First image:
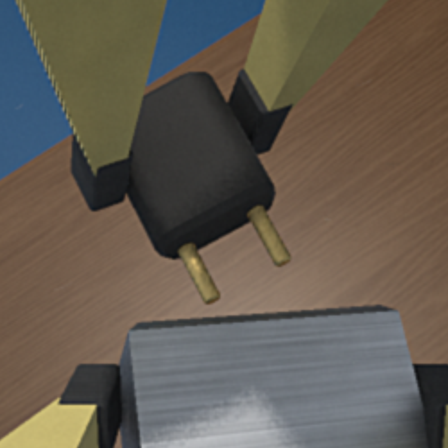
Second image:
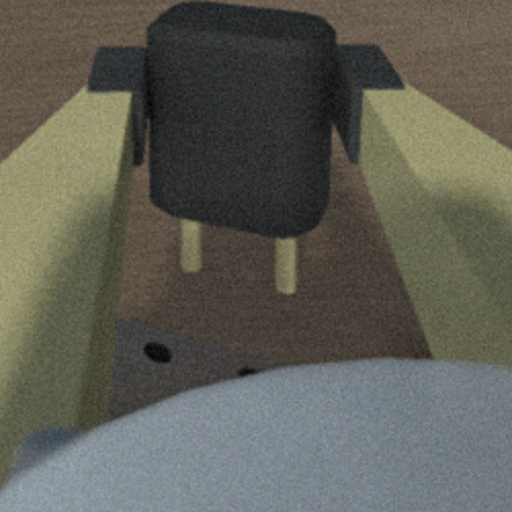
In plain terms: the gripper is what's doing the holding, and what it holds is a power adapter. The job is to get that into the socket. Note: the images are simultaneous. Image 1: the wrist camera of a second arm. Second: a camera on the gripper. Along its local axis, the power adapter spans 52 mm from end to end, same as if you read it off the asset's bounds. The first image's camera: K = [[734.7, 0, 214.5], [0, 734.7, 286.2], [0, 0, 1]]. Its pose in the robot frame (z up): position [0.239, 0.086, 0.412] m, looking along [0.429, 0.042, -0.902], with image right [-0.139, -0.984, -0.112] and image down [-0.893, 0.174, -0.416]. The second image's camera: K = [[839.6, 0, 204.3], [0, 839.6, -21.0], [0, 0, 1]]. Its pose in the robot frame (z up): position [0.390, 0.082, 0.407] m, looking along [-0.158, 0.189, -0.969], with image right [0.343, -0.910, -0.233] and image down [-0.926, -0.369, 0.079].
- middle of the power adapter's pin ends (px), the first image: [248, 282]
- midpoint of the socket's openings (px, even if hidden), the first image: [262, 343]
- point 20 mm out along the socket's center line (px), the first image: [248, 262]
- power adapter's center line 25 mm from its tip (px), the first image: [201, 194]
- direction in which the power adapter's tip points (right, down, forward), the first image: [0.45, 0.86, -0.25]
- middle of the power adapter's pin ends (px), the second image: [237, 277]
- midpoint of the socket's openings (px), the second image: [205, 365]
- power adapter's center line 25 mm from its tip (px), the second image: [239, 158]
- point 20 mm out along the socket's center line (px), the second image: [240, 277]
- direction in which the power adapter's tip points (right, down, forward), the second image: [0.00, 0.96, 0.27]
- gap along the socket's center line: 16.9 mm
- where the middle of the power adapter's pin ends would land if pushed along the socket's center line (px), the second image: [209, 349]
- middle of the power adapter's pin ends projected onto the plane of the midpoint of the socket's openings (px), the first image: [261, 350]
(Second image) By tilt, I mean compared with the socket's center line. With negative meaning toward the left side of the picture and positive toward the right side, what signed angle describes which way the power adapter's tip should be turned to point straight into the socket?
-17.9°
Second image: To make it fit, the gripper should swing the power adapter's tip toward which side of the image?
Left
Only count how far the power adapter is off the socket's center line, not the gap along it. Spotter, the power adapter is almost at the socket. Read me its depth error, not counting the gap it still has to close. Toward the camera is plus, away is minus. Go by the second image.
-4.8 mm
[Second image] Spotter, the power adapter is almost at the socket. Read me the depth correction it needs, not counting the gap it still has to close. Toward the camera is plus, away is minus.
+4.8 mm
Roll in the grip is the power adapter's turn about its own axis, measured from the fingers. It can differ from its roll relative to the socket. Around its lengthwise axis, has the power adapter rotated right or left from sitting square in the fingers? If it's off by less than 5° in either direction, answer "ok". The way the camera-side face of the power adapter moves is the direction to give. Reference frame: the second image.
left
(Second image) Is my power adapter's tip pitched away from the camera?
Yes.
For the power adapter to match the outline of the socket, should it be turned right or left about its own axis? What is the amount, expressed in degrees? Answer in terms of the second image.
22.5° right
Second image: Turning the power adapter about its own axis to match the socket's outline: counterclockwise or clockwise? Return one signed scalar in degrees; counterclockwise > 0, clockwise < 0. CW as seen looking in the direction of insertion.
22.5
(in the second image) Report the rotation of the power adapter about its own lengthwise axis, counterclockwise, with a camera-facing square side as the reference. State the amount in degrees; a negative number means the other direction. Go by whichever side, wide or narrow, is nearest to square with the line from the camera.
-18.3
